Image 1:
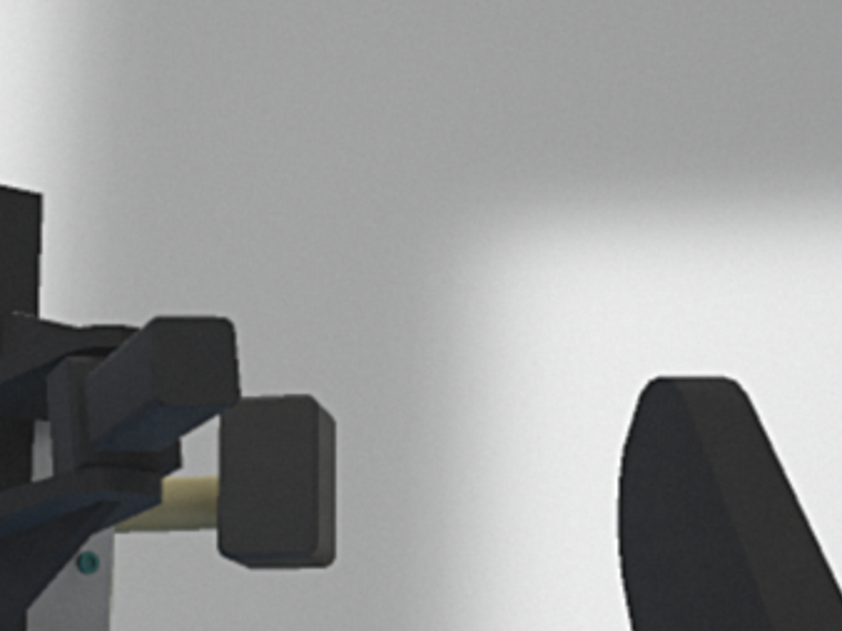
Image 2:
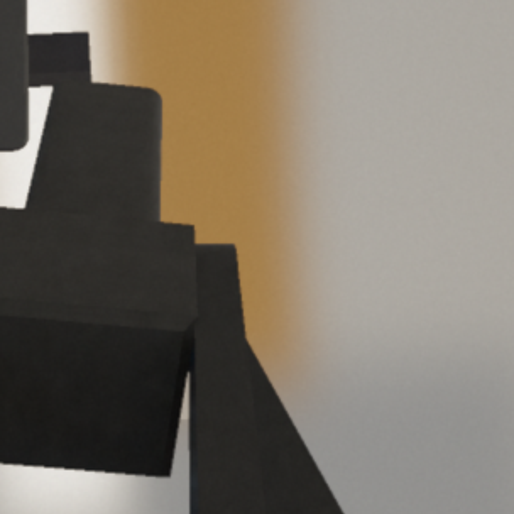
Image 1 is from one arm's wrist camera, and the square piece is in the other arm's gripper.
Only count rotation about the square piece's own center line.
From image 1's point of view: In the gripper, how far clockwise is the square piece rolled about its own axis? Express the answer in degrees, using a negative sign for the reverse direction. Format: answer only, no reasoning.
-6

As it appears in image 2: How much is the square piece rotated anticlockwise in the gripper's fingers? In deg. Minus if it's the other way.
-6
